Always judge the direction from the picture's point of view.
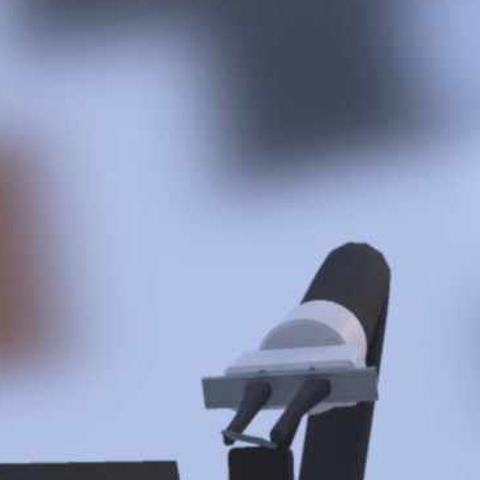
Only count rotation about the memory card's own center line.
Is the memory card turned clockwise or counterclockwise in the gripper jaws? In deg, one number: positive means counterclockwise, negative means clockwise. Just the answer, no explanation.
-13.5

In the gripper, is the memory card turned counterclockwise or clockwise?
clockwise
